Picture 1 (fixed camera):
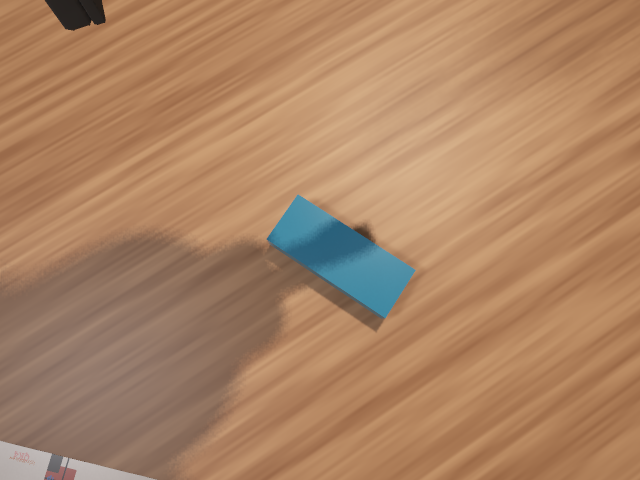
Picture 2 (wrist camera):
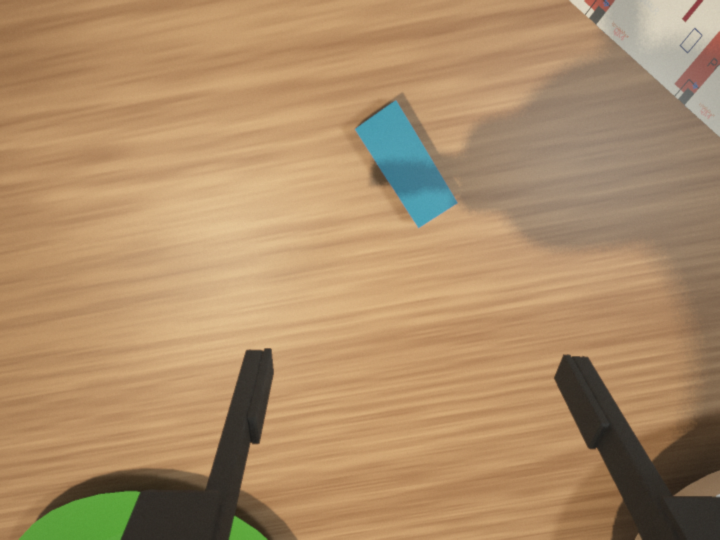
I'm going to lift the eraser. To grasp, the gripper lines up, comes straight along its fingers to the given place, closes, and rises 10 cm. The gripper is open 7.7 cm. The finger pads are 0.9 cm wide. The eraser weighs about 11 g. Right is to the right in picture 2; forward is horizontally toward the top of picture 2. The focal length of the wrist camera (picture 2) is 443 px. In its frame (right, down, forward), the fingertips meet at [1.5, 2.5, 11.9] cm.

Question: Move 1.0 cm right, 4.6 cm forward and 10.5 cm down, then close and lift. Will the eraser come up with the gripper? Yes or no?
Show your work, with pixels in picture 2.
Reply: Open fingertips: [327, 153] and [493, 159]
Their height above the table: 0.5 cm
Way in: clear.
The fingers overlap it by 0.8 cm from their tips.
Width at the pads: 3.1 cm
Once gripped, the pads press on it about 5° from head-on.
Weight: about 11 g
Center of mass: [406, 165]
The pads can hold that.
Answer: Yes

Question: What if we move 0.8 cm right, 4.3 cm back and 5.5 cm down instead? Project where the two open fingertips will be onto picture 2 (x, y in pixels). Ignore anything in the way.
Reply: [320, 382] and [503, 386]

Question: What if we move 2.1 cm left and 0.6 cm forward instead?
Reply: [192, 340] and [483, 346]

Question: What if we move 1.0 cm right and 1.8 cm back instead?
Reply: [312, 414] and [583, 419]
